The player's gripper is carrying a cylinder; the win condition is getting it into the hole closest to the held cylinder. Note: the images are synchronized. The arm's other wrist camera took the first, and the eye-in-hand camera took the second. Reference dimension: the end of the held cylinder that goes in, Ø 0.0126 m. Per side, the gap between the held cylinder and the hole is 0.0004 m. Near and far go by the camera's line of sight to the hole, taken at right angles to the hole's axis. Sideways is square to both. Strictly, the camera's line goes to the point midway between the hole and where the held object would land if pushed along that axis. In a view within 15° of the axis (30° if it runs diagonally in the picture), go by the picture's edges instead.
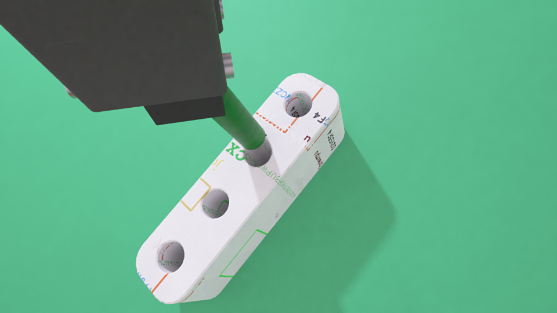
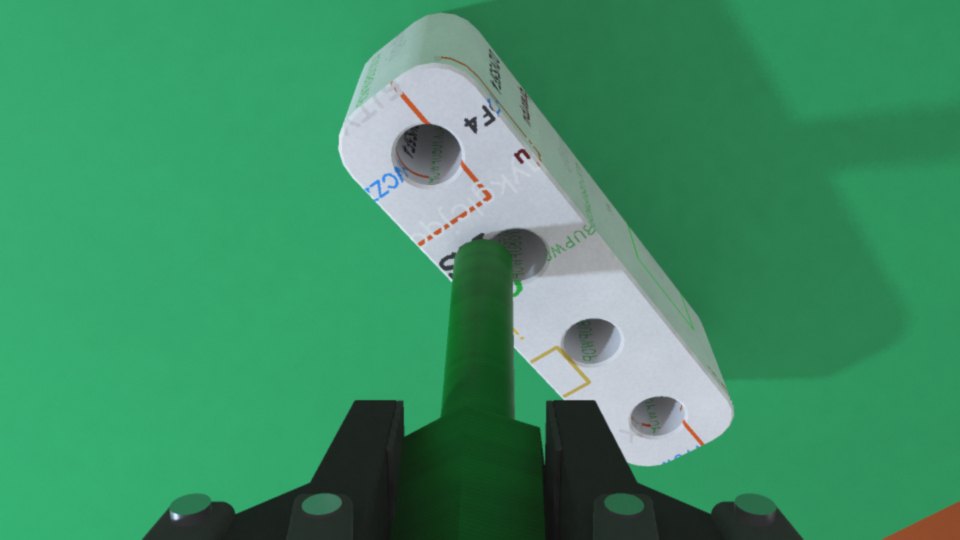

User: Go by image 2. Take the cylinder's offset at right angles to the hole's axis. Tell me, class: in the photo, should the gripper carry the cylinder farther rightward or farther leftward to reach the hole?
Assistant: It should carry it farther rightward.
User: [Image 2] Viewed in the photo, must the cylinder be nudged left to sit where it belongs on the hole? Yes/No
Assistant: No
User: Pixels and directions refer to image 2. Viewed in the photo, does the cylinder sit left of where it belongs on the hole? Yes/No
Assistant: Yes
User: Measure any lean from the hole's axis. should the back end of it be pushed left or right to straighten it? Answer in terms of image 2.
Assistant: right
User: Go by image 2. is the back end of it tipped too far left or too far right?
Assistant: left
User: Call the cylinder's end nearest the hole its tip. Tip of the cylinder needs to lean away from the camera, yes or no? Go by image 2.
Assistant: Yes
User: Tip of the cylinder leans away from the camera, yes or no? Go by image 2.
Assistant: No
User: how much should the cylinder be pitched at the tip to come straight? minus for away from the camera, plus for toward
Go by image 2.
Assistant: -3°
